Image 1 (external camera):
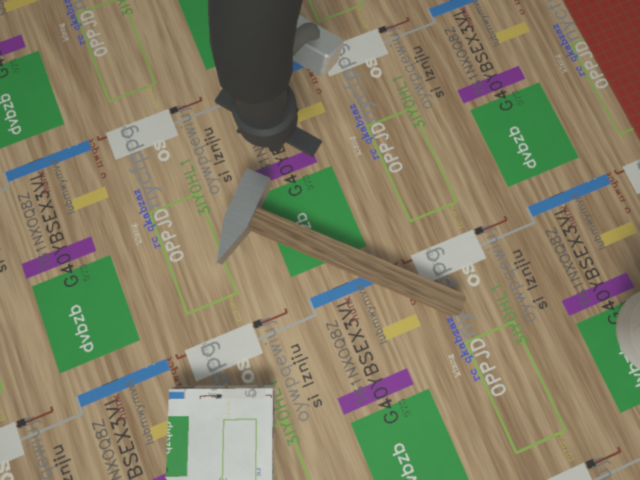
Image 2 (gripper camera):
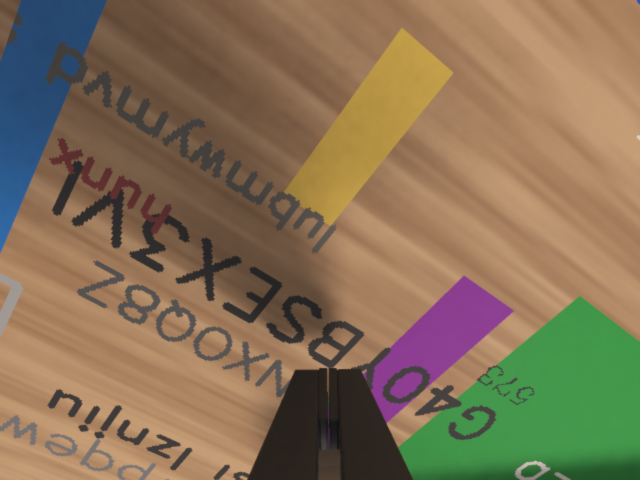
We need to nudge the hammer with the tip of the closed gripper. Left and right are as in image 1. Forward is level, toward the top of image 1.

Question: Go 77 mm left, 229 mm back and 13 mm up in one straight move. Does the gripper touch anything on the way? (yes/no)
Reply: yes
